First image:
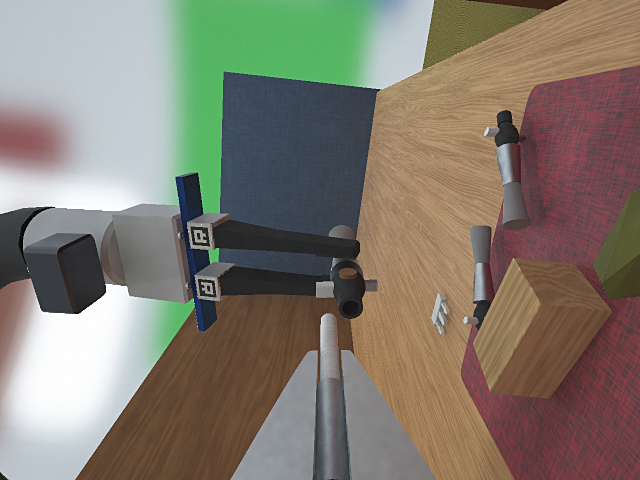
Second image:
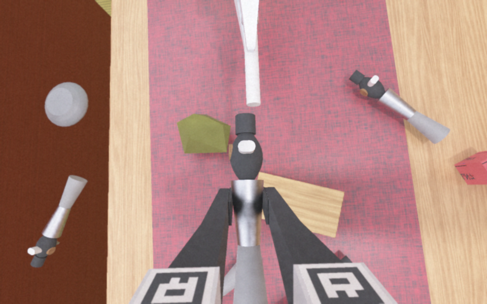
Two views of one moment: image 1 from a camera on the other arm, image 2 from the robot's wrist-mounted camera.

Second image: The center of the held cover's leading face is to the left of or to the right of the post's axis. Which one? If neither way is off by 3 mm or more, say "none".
left
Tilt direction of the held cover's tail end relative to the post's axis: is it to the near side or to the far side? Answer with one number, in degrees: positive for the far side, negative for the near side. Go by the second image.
0
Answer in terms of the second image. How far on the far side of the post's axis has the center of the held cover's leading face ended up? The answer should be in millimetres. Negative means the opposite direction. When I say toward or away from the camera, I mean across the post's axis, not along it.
10
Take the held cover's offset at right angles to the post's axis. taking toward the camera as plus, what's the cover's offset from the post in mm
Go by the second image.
-10 mm
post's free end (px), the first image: [328, 320]
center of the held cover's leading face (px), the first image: [350, 308]
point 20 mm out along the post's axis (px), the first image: [328, 300]
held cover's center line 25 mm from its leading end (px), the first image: [347, 285]
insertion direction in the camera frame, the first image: [-0.01, 0.33, -0.95]
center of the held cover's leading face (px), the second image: [245, 115]
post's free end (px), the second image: [253, 104]
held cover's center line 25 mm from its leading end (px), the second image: [246, 158]
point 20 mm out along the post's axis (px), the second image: [255, 141]
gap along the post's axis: 3 mm
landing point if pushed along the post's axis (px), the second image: [245, 110]
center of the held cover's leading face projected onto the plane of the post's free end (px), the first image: [351, 311]
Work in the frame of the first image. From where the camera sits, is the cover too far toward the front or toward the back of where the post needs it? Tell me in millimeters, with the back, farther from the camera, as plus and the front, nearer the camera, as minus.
-4 mm
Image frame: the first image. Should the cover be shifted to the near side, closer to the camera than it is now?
No
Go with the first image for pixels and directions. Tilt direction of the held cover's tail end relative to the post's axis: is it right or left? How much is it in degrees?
0 degrees
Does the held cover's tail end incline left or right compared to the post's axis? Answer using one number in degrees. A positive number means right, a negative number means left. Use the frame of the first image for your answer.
0
